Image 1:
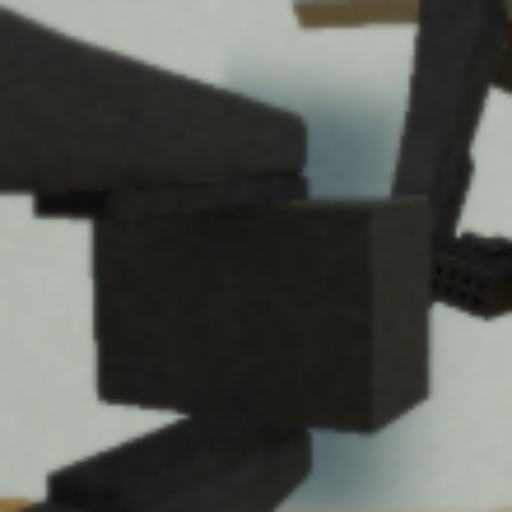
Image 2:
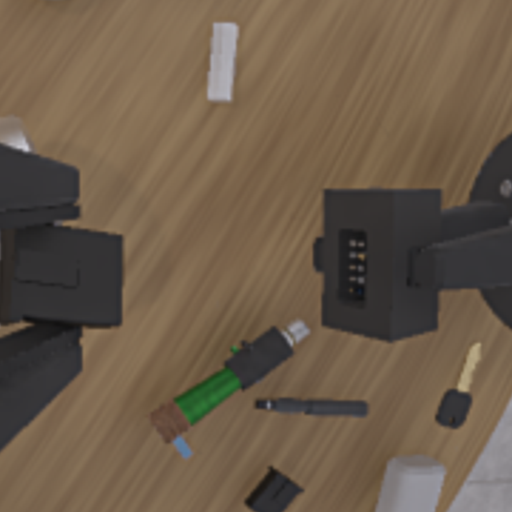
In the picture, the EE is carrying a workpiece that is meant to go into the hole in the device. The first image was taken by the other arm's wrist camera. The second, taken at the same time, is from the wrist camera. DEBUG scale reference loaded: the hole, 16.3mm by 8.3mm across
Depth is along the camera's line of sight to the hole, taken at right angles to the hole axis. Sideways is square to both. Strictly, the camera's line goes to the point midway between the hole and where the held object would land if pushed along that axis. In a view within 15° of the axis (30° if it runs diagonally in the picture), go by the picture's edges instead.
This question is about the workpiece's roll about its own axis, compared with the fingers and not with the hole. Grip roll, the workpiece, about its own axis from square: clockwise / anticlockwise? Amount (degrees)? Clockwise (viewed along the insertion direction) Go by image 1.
16° anticlockwise
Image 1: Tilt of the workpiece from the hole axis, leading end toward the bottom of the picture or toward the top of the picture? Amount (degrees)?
3° up
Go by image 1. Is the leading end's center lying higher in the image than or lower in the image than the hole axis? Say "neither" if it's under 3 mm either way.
Lower
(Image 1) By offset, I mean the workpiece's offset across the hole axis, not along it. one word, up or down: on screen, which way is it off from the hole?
down
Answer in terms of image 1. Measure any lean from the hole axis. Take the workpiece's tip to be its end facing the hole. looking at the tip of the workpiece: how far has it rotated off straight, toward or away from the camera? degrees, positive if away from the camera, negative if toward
+10°
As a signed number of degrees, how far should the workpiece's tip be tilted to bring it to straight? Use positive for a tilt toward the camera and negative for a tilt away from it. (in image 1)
+10°
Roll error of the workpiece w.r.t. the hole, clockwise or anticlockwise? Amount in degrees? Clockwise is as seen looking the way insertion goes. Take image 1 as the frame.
16° anticlockwise
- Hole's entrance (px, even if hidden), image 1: (286,302)
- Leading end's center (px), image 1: (450,282)
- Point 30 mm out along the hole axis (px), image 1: (387,271)
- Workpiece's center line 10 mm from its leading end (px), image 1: (480,274)
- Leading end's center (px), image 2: (113,282)
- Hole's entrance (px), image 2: (352,268)
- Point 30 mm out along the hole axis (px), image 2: (236,283)
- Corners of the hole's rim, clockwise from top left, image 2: (338,228), (367,230), (365,309), (337,304)
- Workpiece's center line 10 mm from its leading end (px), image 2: (59,276)
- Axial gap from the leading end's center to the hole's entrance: 52.7 mm
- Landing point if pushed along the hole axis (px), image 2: (337,259)
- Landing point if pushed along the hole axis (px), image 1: (299,342)
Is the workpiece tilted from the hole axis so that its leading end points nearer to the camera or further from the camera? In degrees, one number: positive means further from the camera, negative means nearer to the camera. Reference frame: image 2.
+2
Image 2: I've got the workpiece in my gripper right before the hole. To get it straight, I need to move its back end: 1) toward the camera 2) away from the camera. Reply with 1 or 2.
2
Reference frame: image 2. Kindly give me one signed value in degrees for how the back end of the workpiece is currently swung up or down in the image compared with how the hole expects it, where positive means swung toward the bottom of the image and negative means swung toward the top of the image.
-10°
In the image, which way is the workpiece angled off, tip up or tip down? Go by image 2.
Tip down
